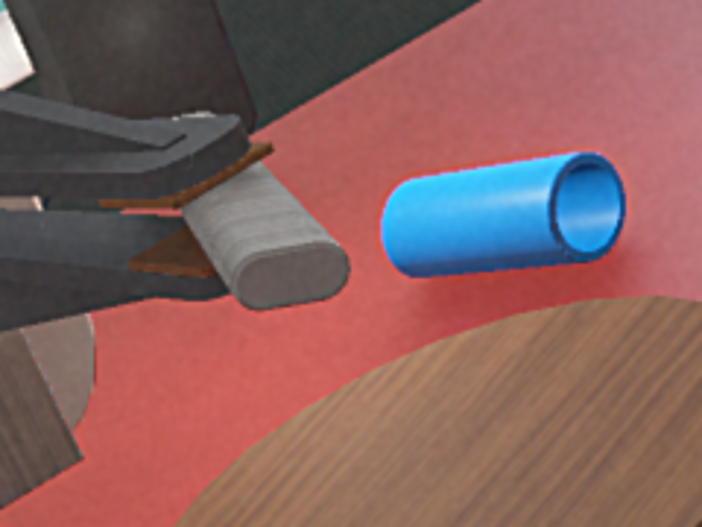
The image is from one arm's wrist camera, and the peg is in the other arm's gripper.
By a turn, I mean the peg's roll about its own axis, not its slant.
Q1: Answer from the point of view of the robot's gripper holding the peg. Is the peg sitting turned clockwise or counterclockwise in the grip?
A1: Counterclockwise
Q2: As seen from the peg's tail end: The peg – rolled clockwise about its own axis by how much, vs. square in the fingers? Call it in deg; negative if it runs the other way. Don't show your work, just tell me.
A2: -17
